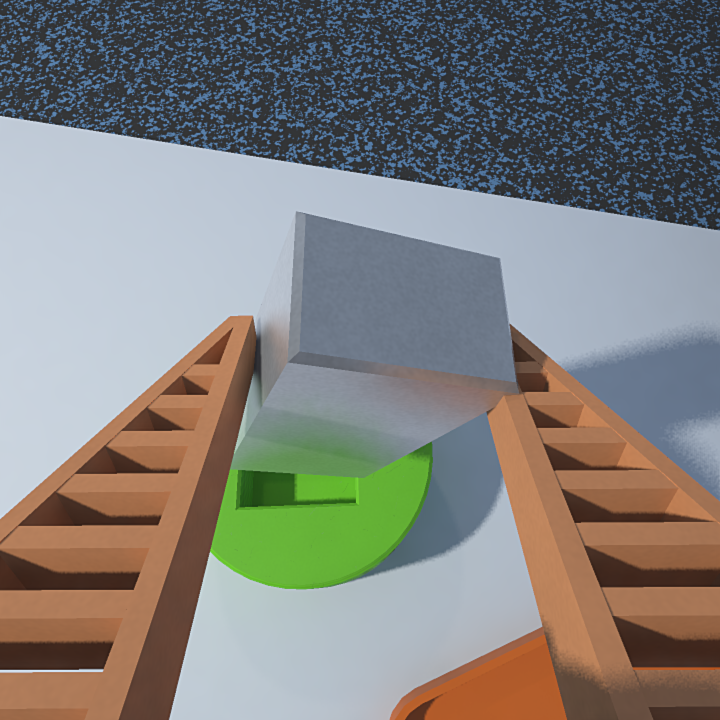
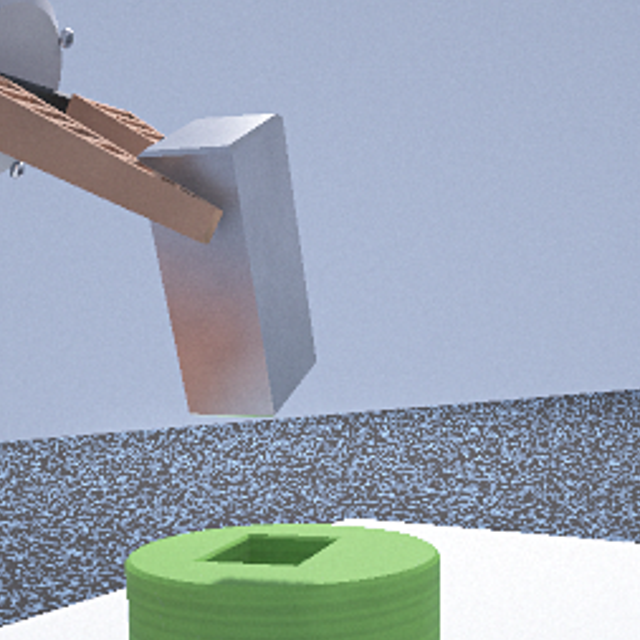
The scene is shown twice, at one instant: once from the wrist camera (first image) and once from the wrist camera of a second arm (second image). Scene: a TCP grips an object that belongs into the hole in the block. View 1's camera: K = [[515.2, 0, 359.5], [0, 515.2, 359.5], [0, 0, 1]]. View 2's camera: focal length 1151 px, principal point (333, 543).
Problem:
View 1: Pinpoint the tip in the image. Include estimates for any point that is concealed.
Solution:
(298, 427)
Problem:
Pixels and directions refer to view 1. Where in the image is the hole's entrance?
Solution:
(298, 462)
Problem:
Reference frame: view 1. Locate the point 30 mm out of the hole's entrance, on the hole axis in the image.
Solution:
(285, 439)
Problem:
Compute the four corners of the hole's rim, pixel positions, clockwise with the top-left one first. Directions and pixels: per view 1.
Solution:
(243, 425), (353, 421), (356, 502), (238, 507)
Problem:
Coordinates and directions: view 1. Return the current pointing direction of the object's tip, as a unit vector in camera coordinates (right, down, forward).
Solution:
[-0.34, 0.39, 0.86]
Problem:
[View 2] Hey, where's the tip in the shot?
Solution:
(255, 391)
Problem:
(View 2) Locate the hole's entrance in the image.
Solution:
(270, 548)
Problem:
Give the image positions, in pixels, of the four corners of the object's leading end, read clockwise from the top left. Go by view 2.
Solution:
(240, 366), (311, 367), (272, 417), (196, 416)
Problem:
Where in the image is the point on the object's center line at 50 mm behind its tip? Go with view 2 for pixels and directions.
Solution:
(224, 206)
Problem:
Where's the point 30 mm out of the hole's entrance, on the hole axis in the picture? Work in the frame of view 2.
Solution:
(267, 443)
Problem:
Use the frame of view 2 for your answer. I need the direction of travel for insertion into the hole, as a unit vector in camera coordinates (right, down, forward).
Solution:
[0.02, 0.98, 0.20]
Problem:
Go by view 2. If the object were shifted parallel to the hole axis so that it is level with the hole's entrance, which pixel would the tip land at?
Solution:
(260, 552)
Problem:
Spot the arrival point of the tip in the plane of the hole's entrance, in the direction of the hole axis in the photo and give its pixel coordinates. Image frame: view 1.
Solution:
(314, 464)
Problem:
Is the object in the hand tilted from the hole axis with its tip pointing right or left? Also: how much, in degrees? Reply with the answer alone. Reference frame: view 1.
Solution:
Left, 21 degrees
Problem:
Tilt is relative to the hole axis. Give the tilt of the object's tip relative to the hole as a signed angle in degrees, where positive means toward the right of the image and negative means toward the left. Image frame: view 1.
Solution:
-21°
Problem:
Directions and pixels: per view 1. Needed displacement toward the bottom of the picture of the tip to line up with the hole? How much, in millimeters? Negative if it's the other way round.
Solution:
-0.8
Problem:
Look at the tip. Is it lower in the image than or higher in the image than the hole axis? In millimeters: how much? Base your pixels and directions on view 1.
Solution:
Lower, 0.8 mm
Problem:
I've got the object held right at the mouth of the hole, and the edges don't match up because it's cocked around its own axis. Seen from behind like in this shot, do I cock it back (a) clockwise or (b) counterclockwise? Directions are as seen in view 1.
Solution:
b
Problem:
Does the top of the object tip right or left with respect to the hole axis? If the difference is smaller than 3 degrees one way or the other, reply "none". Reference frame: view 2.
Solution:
Left
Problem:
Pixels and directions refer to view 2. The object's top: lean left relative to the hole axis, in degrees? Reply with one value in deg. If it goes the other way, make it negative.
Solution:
7
